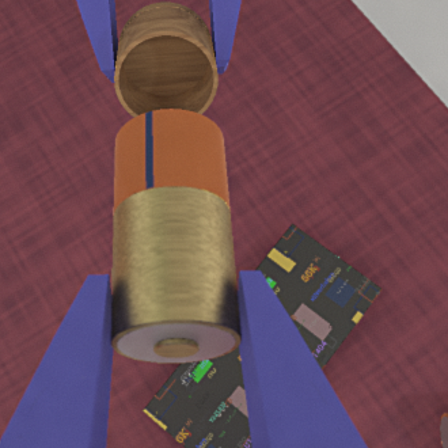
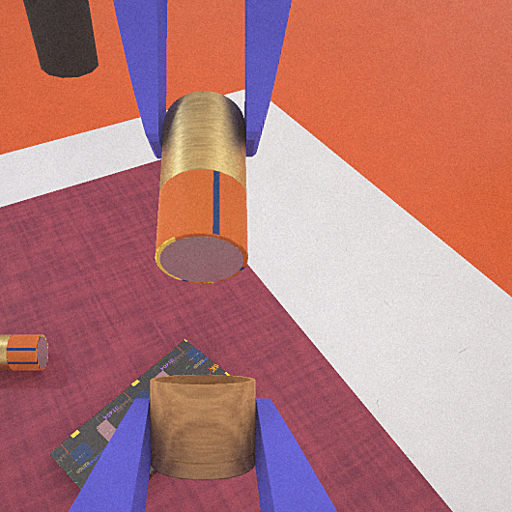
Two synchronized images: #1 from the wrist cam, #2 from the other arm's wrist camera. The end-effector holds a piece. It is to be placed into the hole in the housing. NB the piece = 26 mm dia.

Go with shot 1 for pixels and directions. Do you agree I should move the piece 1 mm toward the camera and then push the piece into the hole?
No. Swing the piece's rear end 22° toward the camera, pivoting on its tip. Then make that move, and guide it straight in.
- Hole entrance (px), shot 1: (166, 81)
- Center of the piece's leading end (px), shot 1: (169, 143)
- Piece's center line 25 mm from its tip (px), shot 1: (172, 234)
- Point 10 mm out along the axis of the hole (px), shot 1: (166, 97)
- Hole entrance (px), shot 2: (202, 379)
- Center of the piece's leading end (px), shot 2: (201, 261)
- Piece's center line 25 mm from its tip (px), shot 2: (203, 189)
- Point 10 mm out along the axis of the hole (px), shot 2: (202, 343)
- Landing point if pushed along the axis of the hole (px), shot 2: (201, 379)
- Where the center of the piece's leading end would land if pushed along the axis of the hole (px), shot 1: (167, 83)
